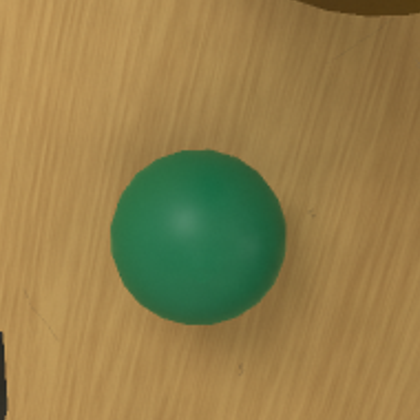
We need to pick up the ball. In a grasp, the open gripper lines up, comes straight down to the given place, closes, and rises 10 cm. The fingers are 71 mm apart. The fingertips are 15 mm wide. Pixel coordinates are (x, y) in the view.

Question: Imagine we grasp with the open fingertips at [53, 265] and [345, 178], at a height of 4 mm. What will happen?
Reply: It's held firmly, and lifts cleanly.
